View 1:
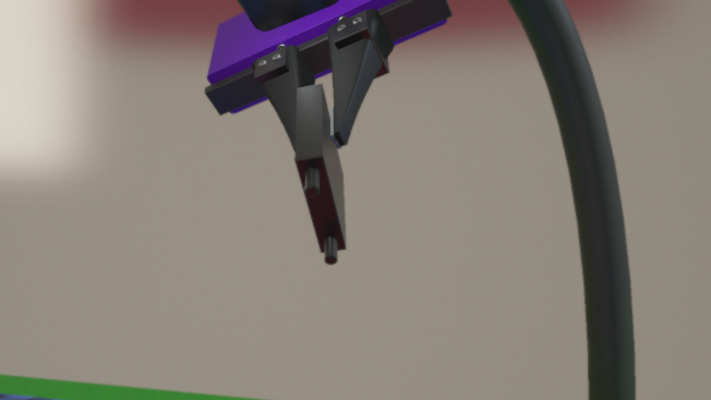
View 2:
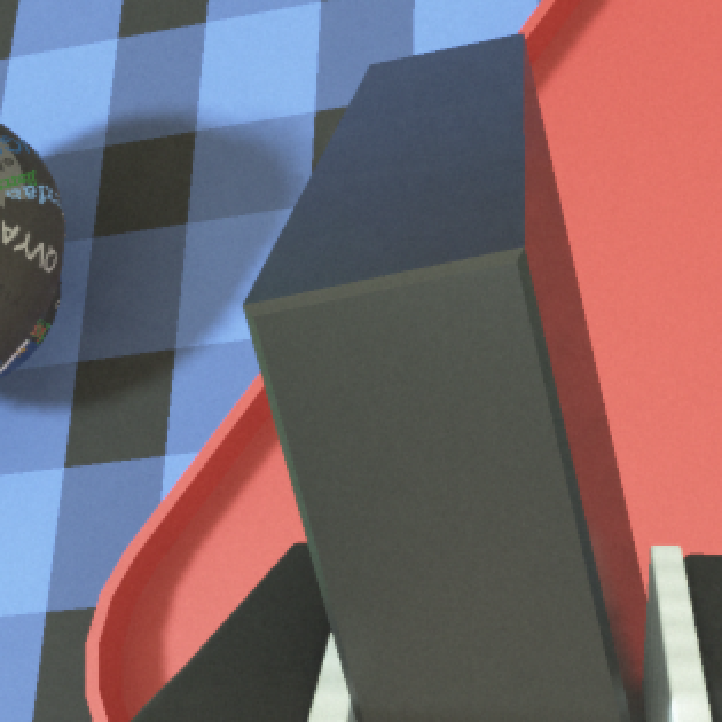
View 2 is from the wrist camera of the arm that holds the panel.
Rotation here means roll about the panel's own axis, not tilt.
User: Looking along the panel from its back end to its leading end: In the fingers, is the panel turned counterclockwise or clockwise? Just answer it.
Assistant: Counterclockwise
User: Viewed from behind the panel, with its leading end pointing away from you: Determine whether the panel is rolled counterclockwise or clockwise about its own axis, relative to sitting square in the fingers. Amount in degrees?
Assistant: 14° counterclockwise
